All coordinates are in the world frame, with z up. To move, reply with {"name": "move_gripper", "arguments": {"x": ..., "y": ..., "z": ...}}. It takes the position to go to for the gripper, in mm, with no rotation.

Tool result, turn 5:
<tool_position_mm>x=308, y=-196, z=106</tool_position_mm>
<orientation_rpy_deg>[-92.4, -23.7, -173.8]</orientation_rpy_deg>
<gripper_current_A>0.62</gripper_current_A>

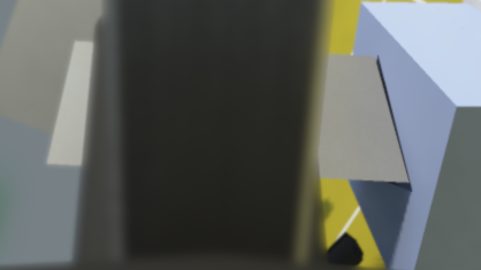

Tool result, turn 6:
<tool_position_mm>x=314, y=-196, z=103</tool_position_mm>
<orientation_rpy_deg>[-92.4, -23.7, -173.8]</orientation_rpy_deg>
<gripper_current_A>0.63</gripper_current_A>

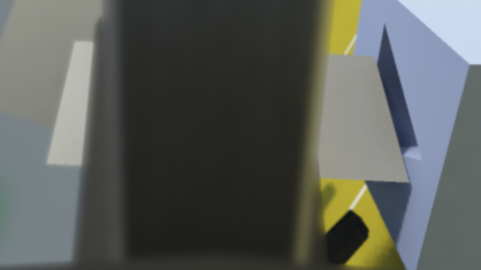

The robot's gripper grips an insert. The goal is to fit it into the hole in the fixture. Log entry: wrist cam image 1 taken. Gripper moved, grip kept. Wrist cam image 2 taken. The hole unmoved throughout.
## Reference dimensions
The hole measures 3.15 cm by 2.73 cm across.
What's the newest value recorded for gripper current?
0.63 A
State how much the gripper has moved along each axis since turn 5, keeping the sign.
x=6, y=0, z=-3
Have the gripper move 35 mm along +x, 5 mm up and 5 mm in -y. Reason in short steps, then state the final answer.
Now at x=314, y=-196, z=103
Move by x=35, y=-5, z=5
x: 314 + 35 = 349
y: -196 - 5 = -201
z: 103 + 5 = 108
=> {"name": "move_gripper", "arguments": {"x": 349, "y": -201, "z": 108}}
